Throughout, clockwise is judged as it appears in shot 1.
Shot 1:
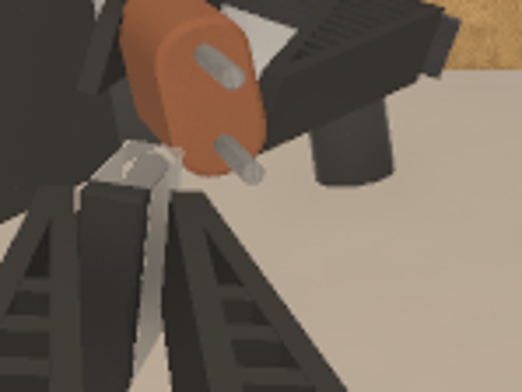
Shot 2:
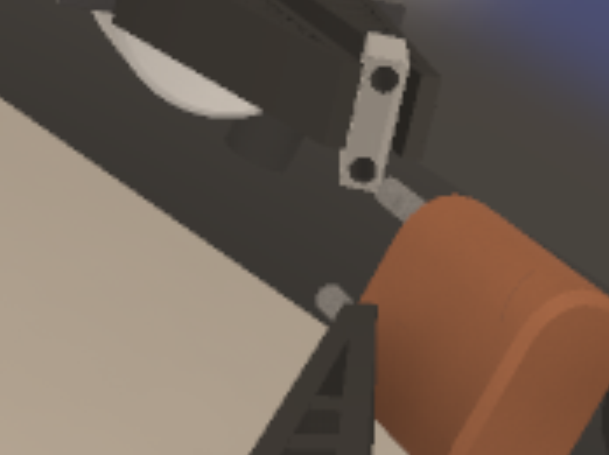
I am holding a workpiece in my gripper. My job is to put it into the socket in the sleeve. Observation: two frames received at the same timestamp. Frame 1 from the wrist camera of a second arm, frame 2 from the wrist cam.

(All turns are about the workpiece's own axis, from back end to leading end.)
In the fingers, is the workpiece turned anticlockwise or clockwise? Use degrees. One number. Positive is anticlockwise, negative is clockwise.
32
